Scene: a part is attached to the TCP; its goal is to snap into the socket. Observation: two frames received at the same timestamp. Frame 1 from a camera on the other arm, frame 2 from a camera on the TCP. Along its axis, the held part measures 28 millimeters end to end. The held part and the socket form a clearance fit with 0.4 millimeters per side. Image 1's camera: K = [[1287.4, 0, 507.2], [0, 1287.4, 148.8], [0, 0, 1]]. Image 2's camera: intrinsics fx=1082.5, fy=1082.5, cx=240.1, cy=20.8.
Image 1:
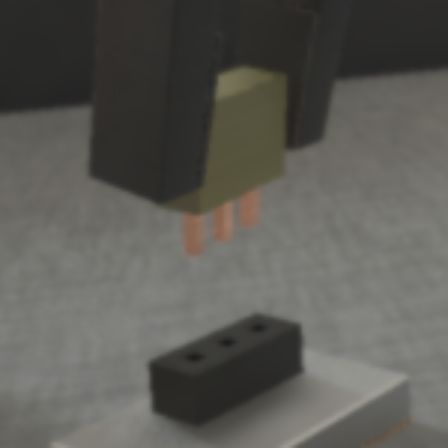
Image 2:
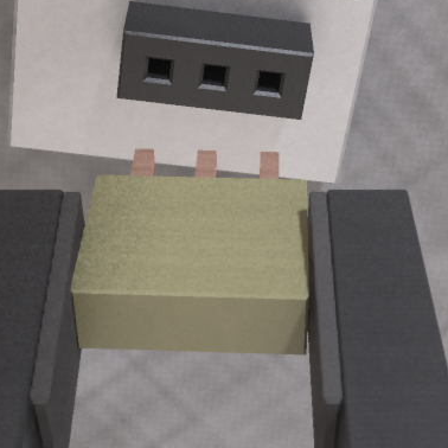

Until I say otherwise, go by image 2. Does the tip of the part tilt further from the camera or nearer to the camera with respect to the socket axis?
Nearer
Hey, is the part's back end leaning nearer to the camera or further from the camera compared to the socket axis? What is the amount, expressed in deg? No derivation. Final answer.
Further, 5°
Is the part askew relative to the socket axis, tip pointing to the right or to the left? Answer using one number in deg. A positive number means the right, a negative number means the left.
2
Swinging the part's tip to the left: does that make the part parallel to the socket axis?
Yes
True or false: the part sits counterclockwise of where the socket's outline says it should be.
True.
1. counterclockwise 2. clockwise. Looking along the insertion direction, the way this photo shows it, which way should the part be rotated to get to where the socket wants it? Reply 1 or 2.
2
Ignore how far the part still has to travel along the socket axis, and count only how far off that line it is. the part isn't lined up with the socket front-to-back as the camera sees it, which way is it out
back, away from the camera
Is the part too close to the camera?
No.
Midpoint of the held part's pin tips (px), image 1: (223, 238)
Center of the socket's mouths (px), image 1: (227, 340)
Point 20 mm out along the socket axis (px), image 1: (221, 233)
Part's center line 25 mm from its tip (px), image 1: (222, 101)
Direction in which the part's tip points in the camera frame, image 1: [-0.06, 0.95, 0.31]
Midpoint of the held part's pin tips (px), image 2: (207, 157)
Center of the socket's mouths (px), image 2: (214, 77)
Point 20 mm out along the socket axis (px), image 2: (210, 155)
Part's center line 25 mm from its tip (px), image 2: (192, 304)
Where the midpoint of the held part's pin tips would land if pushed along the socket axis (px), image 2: (211, 81)
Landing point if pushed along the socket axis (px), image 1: (229, 342)
